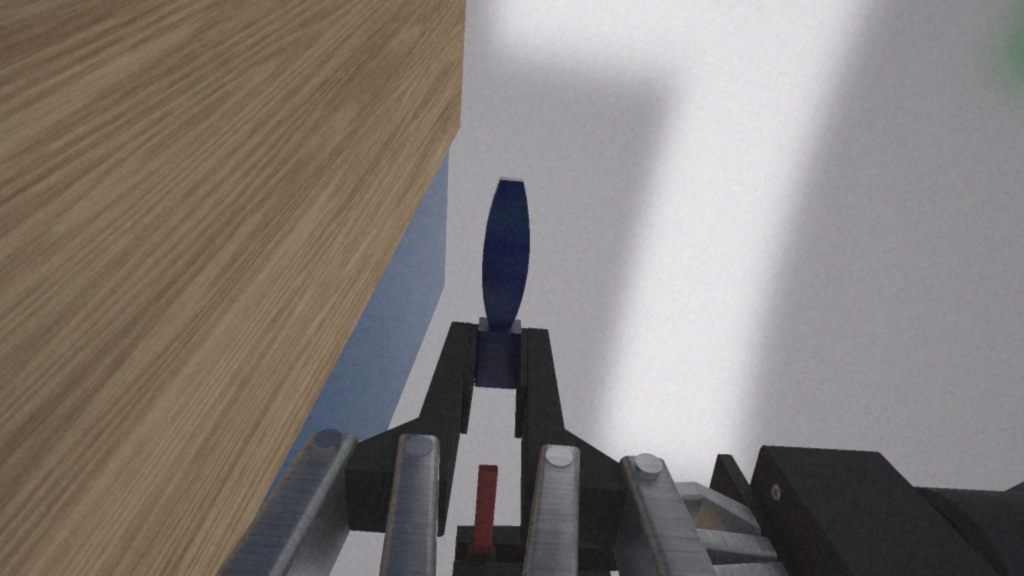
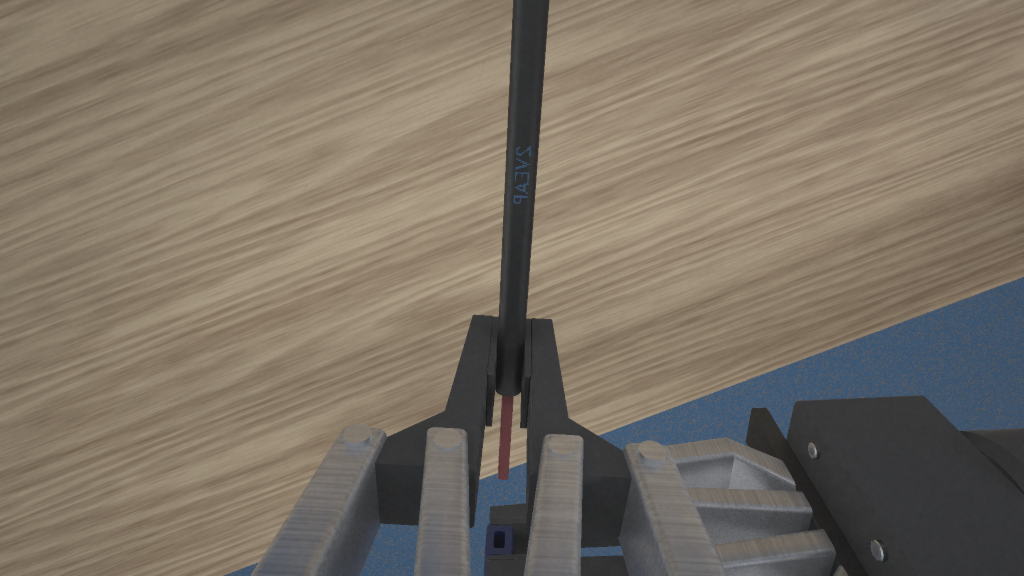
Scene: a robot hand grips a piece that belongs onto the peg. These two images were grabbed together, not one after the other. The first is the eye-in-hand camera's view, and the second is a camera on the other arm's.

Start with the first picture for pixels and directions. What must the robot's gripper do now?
It's lined up and straight, so slide it straight on.
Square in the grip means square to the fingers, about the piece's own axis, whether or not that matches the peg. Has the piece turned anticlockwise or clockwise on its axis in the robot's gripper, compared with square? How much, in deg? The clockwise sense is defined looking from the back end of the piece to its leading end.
Anticlockwise, 1.5°
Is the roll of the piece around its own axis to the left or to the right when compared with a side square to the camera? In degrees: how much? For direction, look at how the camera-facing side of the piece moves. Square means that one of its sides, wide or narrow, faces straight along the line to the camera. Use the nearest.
Right, 1.5°
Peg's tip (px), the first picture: (488, 468)
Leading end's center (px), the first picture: (495, 380)
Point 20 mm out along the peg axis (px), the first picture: (493, 403)
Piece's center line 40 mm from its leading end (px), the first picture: (508, 223)
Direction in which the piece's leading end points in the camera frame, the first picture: [-0.08, 0.93, 0.36]
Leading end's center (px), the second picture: (499, 539)
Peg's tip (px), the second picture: (503, 472)
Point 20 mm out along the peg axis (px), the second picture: (500, 523)
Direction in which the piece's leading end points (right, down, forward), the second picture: [0.06, -0.88, -0.47]
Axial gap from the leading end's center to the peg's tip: 26.6 mm
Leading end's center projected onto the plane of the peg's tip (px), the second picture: (503, 472)
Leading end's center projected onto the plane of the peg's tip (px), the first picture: (488, 468)
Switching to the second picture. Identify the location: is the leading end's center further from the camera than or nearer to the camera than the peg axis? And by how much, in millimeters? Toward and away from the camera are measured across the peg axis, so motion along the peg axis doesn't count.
0.0 mm
